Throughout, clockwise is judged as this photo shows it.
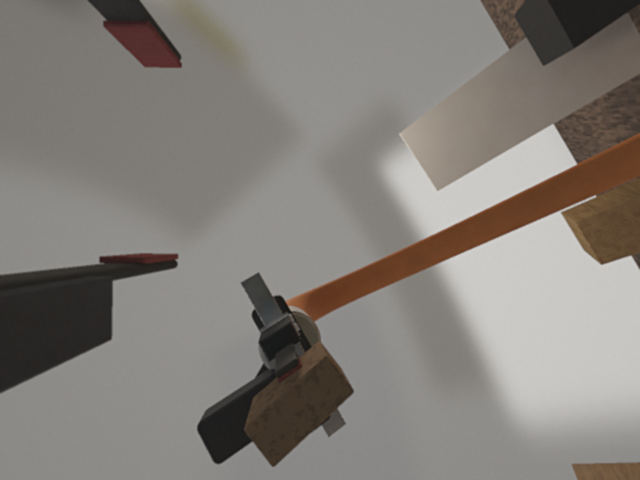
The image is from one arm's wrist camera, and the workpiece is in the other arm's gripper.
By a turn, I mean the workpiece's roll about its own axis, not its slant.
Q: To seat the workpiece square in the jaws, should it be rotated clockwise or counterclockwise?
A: clockwise
